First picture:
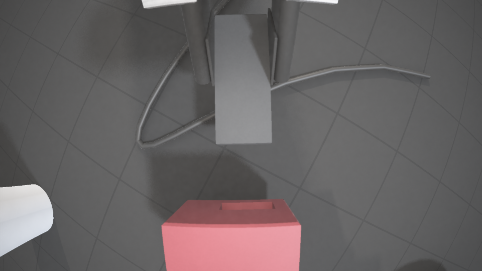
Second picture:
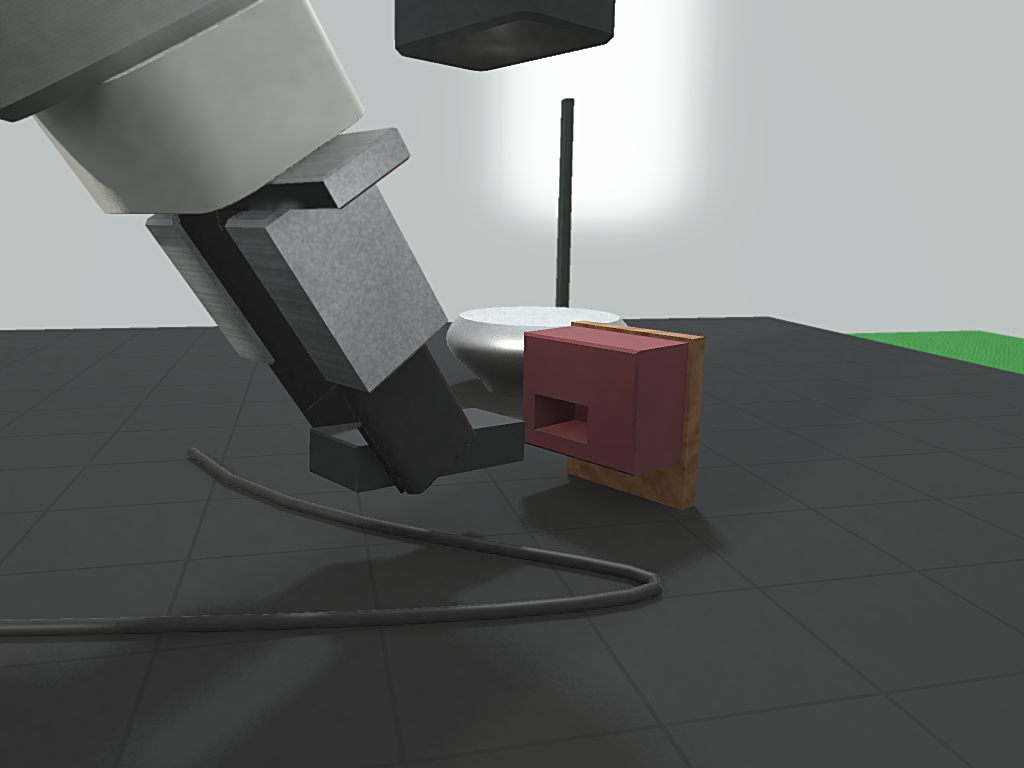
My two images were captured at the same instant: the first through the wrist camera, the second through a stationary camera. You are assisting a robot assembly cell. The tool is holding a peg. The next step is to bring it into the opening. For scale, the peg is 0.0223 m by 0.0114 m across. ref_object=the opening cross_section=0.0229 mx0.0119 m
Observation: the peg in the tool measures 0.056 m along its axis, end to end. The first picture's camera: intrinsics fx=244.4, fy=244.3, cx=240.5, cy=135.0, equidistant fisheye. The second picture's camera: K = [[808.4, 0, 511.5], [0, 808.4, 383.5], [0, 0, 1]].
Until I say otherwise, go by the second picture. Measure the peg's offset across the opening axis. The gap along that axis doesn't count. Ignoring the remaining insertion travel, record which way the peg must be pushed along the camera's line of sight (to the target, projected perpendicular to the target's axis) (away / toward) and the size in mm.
Away, 0.8 mm

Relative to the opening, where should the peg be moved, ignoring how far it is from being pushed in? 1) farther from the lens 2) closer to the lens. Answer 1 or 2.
1

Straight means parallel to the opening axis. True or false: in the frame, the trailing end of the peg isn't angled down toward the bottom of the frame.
True

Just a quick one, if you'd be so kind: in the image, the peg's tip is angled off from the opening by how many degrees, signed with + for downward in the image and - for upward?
+3°

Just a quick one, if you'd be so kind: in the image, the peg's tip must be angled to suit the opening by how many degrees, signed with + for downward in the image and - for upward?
-3°
